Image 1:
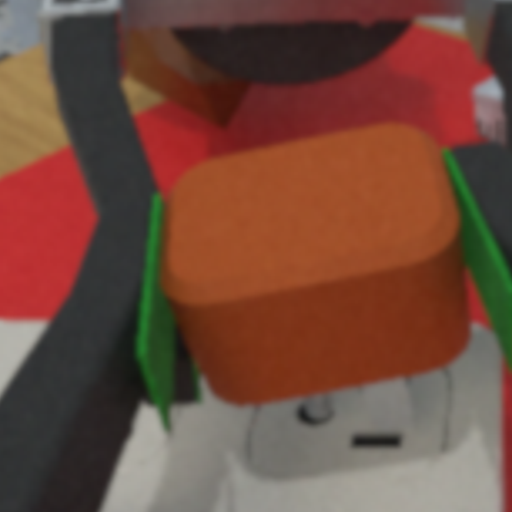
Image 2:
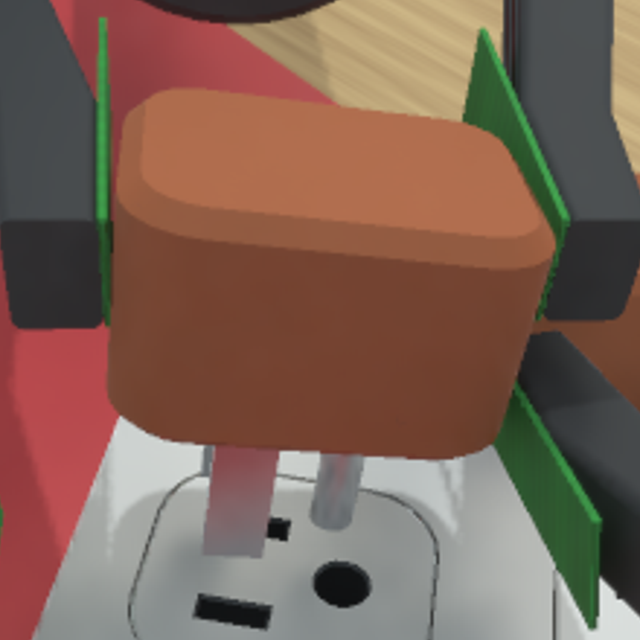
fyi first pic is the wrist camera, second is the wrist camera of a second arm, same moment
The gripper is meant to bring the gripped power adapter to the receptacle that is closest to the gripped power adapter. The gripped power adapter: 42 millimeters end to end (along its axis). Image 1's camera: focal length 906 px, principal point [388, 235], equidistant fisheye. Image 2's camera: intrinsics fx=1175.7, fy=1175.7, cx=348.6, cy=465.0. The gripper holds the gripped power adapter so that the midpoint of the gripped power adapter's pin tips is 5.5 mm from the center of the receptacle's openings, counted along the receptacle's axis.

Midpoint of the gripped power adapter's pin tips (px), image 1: [357, 401]
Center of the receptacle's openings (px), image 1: [350, 411]
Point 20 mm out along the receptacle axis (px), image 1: [333, 318]
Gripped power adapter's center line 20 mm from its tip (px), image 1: [333, 315]
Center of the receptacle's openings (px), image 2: [289, 574]
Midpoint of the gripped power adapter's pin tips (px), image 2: [276, 517]
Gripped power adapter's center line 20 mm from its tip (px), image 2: [302, 365]
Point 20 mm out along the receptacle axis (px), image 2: [305, 446]
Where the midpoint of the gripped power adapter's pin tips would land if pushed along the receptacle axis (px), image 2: [273, 549]
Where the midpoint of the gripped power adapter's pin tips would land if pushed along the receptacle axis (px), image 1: [362, 425]
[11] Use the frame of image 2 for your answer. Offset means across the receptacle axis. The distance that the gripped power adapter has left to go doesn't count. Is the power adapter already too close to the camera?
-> No
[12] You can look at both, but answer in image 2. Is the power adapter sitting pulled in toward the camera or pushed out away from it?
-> Pushed out away from the camera, 3.3 mm.
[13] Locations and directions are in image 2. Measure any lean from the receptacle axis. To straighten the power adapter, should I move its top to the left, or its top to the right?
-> Top to the left
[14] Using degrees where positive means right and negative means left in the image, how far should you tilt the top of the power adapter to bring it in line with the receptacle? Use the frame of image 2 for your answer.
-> -3°
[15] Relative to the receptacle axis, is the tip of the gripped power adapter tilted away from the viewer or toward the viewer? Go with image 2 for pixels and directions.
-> Toward
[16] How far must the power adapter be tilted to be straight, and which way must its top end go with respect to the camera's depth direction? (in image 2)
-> 7 degrees, top end toward the camera
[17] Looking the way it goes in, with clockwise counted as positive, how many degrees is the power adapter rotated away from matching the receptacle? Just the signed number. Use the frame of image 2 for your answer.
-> -12
